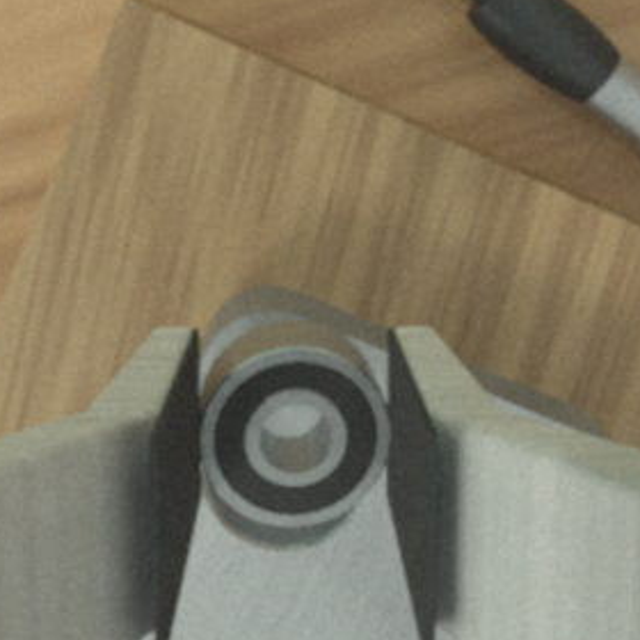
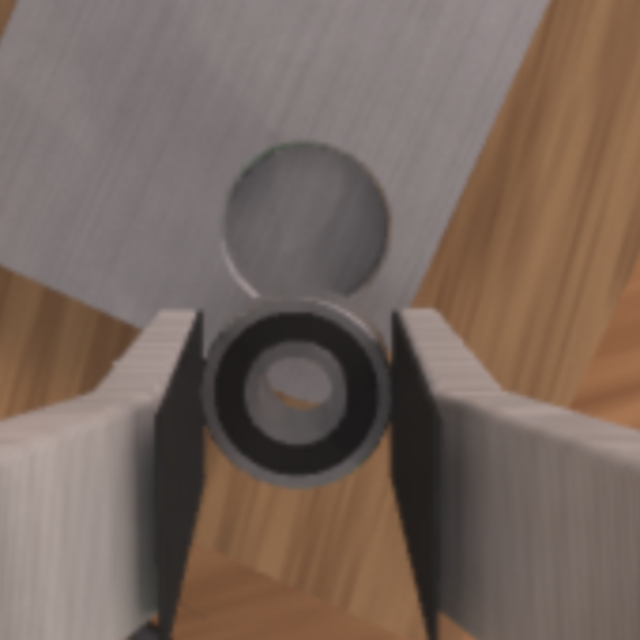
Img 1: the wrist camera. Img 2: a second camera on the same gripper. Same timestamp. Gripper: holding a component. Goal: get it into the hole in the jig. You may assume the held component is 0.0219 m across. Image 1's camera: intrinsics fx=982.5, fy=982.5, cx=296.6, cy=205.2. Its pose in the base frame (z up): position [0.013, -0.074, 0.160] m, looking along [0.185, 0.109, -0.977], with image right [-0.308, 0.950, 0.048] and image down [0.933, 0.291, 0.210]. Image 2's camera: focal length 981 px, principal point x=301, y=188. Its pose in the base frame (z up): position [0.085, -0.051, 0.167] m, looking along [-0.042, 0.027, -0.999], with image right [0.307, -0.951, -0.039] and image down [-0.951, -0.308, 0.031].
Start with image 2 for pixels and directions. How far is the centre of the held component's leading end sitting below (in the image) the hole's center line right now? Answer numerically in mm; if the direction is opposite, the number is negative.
17
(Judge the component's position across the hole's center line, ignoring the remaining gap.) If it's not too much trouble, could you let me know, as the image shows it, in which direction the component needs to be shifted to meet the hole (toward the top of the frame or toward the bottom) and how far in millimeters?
Toward the top of the frame, 17 mm
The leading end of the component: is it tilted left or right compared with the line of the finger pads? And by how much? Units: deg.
Right, 4.6°
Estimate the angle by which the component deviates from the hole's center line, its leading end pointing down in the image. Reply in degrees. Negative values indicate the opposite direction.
-0.3
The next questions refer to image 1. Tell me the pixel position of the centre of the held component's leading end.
x=289, y=405
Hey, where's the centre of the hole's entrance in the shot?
x=286, y=474
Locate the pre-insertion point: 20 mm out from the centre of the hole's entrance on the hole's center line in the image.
x=292, y=553
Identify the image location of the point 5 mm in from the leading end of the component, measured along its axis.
x=292, y=422
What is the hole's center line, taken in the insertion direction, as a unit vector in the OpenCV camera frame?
[-0.05, -0.21, 0.98]
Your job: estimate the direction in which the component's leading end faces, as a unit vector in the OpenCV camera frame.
[-0.09, -0.20, 0.98]
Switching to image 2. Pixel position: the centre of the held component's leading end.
x=301, y=374
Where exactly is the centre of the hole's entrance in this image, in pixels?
x=305, y=227
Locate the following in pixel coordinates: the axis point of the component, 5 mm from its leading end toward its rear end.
x=298, y=384
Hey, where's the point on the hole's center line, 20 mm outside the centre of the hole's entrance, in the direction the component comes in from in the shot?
x=299, y=240
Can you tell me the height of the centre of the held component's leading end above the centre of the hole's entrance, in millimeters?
15 mm
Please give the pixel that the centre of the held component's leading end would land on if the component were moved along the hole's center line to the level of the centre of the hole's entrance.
x=306, y=350
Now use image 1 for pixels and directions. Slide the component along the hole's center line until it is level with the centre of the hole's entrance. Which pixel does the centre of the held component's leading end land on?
x=285, y=361
